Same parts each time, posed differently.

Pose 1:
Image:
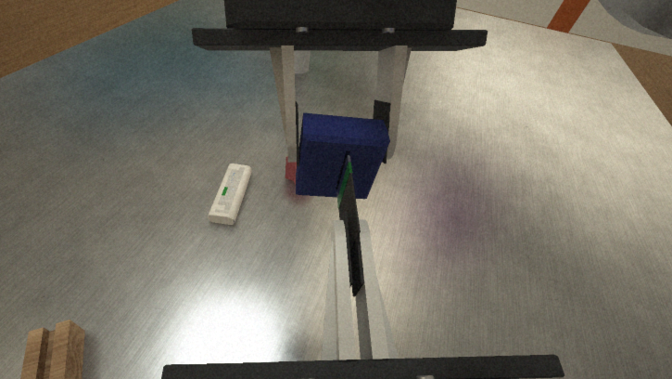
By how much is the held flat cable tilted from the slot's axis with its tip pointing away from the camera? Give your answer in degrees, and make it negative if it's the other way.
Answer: 0.0
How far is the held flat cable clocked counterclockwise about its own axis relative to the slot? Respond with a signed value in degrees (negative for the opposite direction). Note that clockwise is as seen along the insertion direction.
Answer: 0.0
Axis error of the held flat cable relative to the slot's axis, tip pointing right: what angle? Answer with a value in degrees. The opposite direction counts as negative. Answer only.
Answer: -0.1
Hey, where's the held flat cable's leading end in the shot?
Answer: (342, 175)
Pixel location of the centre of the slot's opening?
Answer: (342, 172)
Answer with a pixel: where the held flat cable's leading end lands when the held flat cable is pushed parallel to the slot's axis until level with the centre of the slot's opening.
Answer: (342, 171)

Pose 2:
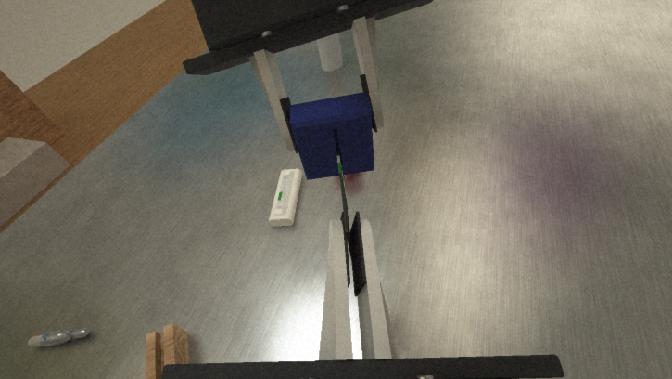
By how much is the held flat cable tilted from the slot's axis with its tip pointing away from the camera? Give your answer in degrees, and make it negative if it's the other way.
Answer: -0.3
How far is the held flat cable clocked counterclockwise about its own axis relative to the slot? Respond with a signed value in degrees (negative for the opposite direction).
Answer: 0.0
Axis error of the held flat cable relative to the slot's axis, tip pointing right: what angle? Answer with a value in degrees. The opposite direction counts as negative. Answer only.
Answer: 0.0
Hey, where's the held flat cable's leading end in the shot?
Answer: (341, 175)
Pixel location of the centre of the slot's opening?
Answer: (338, 149)
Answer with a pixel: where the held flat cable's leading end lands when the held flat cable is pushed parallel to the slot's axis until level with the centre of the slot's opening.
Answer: (338, 149)
